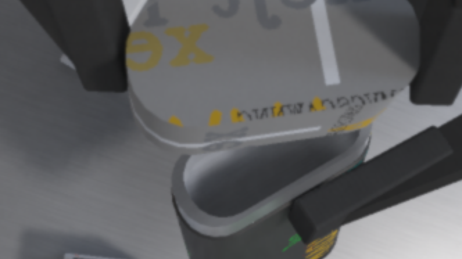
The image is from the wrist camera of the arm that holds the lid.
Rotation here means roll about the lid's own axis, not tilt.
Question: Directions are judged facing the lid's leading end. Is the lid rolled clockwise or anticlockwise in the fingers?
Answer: clockwise
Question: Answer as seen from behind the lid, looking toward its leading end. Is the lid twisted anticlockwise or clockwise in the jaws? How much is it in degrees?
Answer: 12° anticlockwise
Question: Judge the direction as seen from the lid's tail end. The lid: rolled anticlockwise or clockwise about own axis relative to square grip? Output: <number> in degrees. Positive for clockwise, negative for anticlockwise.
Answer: -12
